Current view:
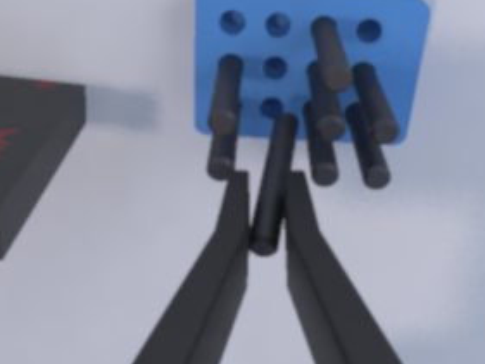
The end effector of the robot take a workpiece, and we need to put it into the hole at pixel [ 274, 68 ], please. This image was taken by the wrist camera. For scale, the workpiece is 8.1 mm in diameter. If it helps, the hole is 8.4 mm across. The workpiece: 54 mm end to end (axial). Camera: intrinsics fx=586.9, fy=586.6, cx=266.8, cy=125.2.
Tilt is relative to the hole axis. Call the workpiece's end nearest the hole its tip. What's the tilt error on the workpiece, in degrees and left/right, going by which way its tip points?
8.7° right
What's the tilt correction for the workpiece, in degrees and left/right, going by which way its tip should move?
8.7° left
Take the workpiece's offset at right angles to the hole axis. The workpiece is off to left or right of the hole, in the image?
Right
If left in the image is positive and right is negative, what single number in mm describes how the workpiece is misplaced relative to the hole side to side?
-3.1 mm
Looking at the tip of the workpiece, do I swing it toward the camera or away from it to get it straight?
Away
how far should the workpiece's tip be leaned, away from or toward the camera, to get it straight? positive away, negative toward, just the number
+10.0°
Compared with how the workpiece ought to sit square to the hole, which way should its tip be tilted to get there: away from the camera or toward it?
Away from the camera
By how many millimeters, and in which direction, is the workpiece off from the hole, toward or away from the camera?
12.3 mm away from the camera
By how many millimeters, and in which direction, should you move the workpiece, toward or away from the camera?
12.3 mm toward the camera
